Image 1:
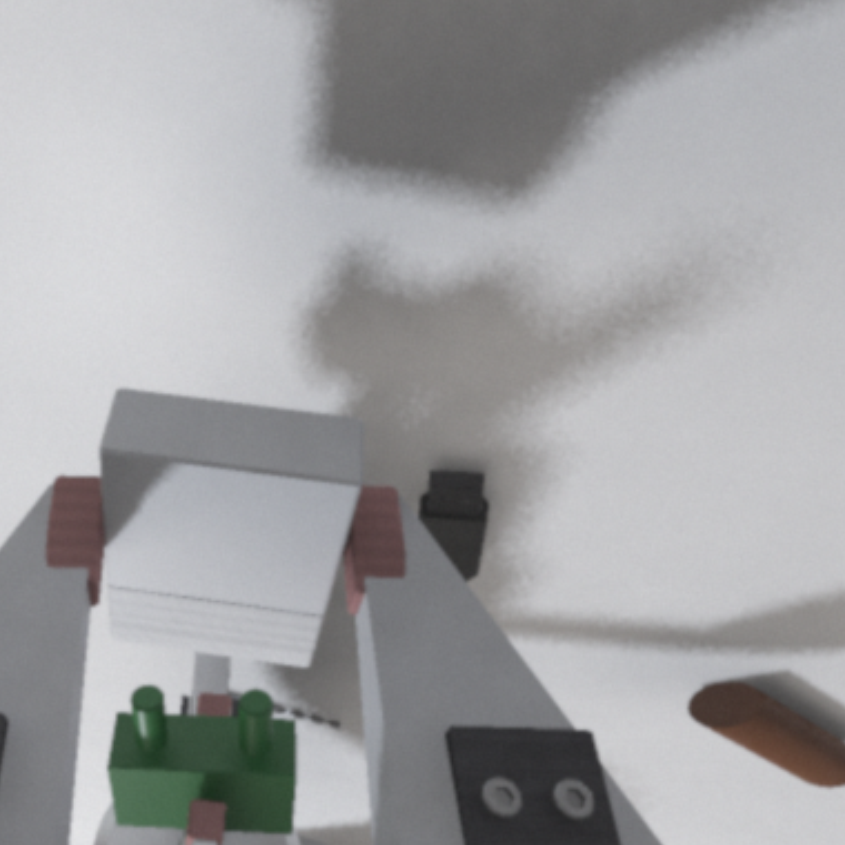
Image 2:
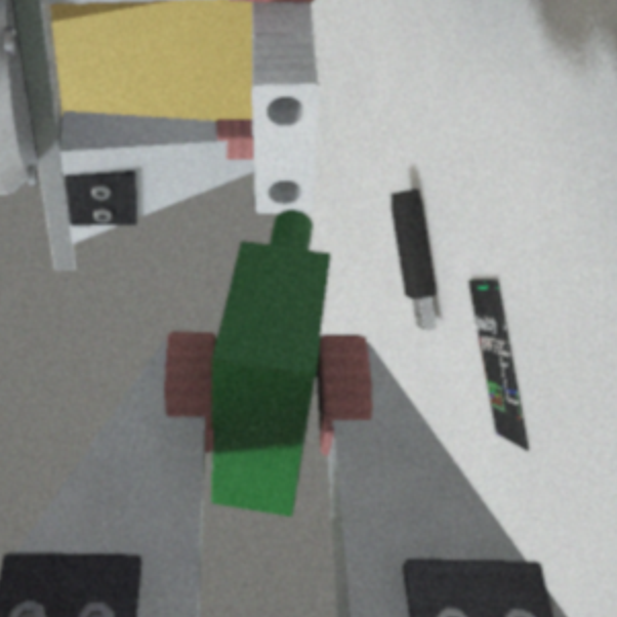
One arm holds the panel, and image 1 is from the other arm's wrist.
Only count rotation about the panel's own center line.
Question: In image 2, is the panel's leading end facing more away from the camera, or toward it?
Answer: away
